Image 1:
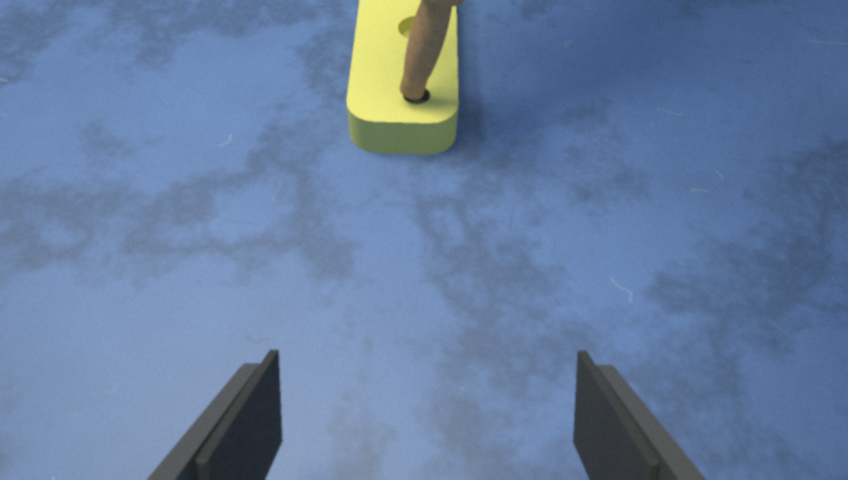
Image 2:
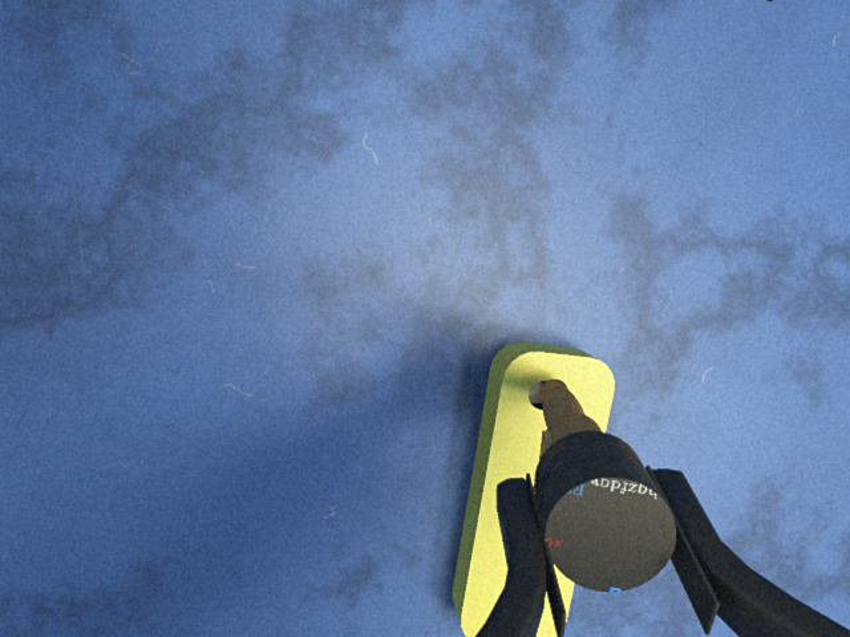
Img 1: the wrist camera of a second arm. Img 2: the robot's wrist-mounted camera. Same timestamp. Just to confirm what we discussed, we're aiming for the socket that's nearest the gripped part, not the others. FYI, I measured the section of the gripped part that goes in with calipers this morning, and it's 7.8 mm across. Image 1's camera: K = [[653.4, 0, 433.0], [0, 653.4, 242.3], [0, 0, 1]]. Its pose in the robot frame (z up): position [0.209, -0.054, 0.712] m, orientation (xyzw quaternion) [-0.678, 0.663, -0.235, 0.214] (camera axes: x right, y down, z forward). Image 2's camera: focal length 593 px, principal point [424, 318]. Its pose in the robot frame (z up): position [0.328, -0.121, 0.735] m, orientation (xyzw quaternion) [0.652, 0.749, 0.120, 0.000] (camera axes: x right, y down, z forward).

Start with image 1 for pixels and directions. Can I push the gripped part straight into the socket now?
No. Swing the gripped part's tail end 13° to the left and 4° toward the viewer, pivoting on its leading end. Shift the gripped part 1.7 mm to the right and 2.6 mm away from the viewer. Then guide it straight in.
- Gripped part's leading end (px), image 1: [411, 91]
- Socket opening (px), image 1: [416, 94]
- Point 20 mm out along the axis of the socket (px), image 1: [417, 41]
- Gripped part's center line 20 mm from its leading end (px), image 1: [427, 36]
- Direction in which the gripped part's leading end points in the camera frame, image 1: [-0.26, 0.64, 0.72]
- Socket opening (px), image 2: [543, 395]
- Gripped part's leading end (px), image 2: [554, 391]
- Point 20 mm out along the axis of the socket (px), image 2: [570, 418]
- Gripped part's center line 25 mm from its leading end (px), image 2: [567, 425]
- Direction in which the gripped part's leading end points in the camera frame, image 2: [0.08, -0.22, 0.97]
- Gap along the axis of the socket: 3.3 mm
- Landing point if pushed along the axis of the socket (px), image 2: [550, 387]
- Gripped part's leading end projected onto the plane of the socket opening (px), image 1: [411, 100]
